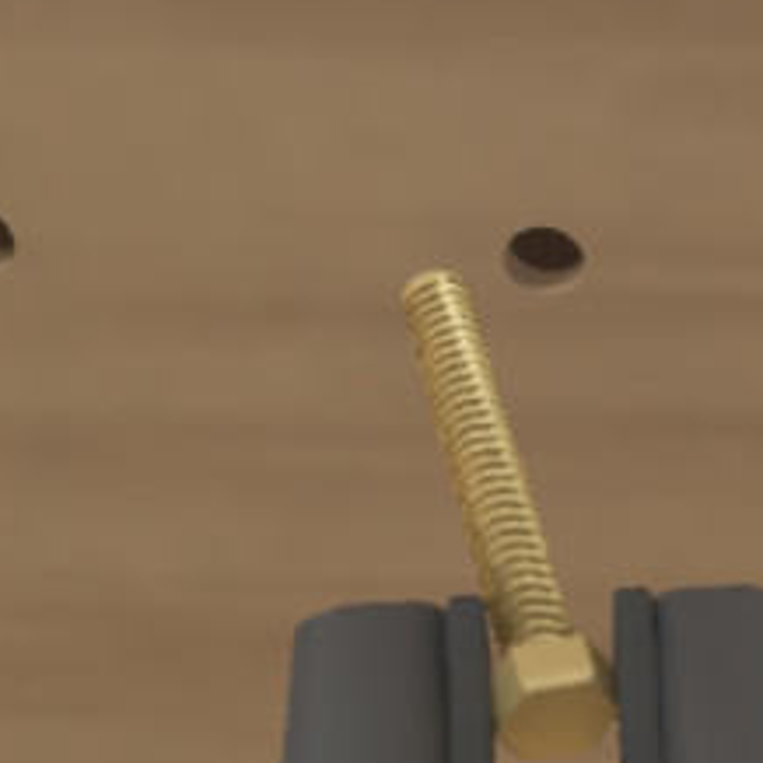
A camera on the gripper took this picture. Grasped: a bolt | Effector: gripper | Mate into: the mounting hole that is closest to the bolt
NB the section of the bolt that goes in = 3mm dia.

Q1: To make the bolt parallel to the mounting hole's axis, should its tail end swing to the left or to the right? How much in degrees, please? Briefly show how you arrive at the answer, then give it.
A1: Tip at (435, 294)
20 mm back along its center line: (531, 625)
If it were straight, that would be at (364, 601)
The difference has a component of 168.4 px to the right
At about 26.56 px/mm, that's 168.4 / 26.56 = 6.3 mm
Its tail end leans asin(6.3 / 20) = 18° that way, so its tip points to the left
So: left, 18°
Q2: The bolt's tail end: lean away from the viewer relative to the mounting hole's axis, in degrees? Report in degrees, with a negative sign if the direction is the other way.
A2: 1
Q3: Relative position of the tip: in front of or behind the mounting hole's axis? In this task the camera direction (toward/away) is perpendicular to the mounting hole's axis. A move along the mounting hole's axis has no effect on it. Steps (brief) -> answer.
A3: Tip at (435, 294), mounting hole at (544, 261)
Gap along the axis ≈ 9.2 mm
Pushed straight in, it lands at (461, 178)
Its miss has a component of 62.9 px toward the viewer
Scale that way ≈ 18.0 px/mm
Offset = 62.9 / 18.0 = 3.5 mm
So: in front
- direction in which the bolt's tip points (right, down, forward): [-0.26, -0.74, 0.63]
